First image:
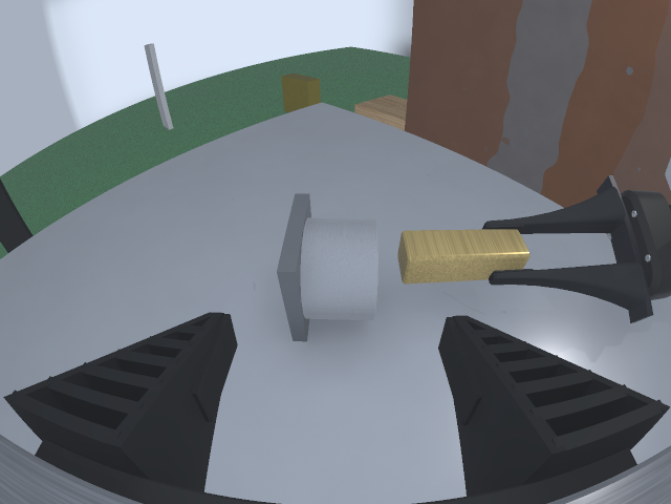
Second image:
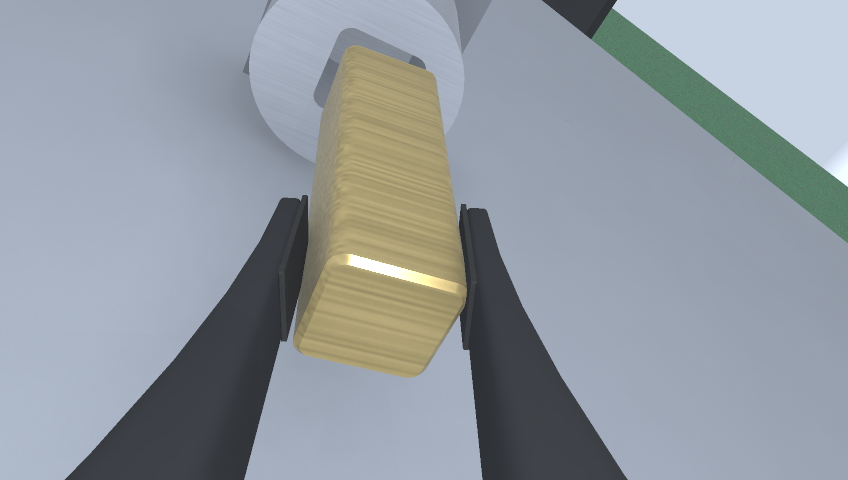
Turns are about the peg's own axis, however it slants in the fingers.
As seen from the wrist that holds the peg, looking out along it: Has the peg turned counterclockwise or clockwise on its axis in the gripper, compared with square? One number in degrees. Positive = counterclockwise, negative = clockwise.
-19
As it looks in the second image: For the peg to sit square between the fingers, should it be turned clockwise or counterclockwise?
counterclockwise
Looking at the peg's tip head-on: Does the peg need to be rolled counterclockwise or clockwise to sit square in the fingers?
clockwise
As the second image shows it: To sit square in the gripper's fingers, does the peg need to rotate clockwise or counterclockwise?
counterclockwise
